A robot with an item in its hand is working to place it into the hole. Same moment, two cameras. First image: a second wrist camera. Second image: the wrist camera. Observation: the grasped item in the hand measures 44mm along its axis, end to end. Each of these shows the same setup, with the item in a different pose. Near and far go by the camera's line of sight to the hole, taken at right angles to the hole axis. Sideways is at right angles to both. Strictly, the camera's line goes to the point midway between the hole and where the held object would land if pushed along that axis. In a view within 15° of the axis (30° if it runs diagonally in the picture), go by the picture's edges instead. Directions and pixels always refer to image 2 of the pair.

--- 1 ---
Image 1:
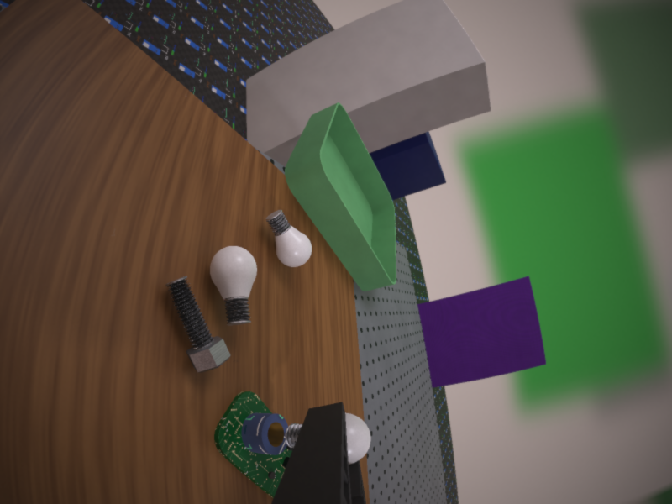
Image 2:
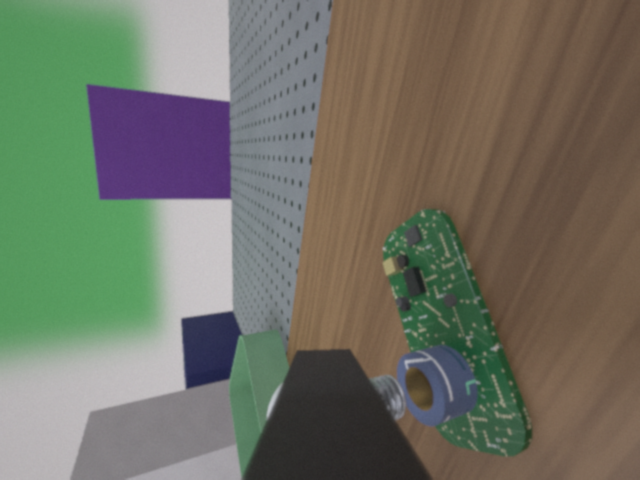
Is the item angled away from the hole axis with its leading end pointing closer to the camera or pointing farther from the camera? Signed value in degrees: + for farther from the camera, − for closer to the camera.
1.3

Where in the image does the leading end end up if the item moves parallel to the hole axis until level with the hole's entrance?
(418, 387)

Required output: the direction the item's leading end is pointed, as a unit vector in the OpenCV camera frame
[0.91, -0.01, 0.42]

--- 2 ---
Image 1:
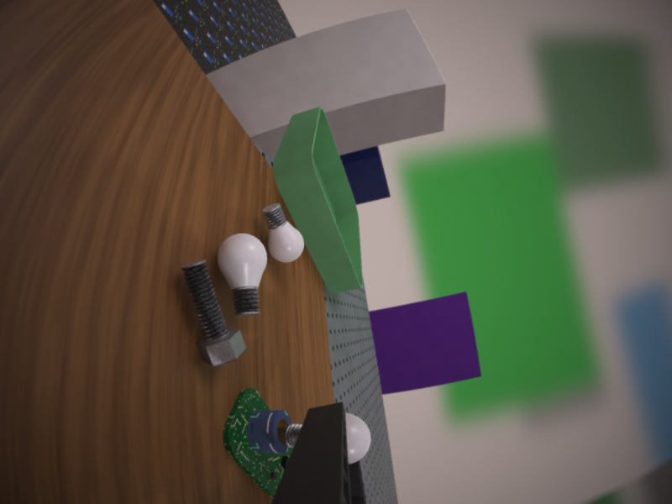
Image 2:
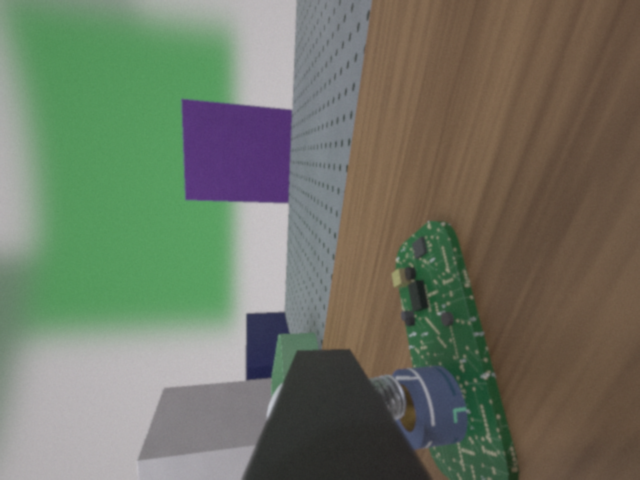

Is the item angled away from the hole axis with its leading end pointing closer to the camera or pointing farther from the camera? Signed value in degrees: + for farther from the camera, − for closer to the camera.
10.0

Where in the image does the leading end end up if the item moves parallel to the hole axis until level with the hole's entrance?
(403, 394)

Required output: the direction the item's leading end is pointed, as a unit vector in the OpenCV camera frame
[0.91, -0.01, 0.42]

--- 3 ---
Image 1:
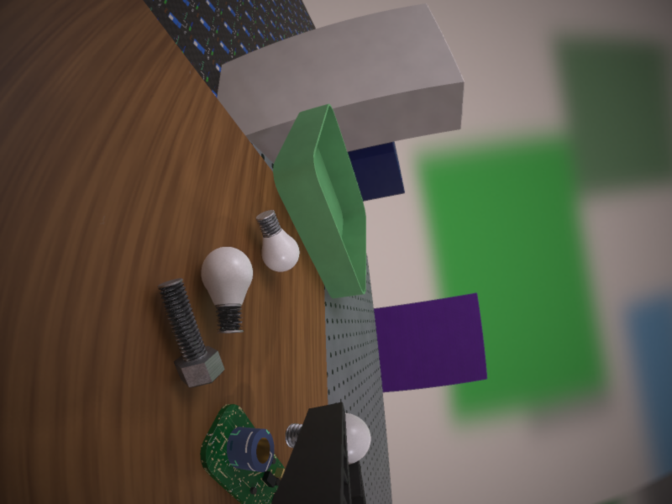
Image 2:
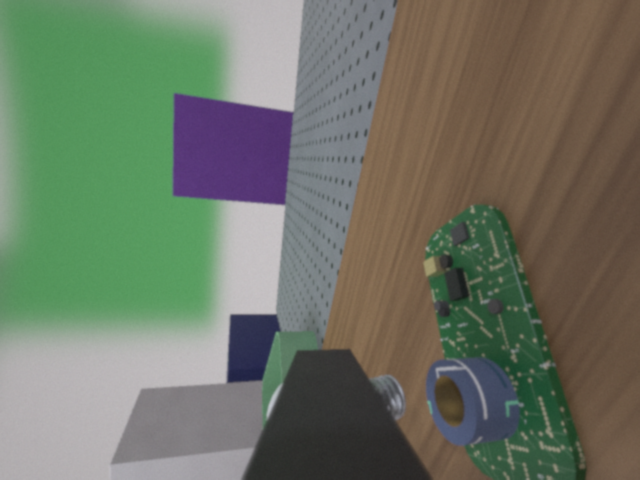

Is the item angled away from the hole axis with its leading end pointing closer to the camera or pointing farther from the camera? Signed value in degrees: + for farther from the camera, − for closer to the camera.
6.7

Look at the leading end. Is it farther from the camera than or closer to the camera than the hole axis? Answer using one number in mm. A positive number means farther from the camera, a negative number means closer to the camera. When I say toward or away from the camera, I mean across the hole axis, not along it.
12.1

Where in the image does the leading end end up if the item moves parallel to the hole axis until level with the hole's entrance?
(425, 393)

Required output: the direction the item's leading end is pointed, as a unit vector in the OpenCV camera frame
[0.91, -0.01, 0.42]
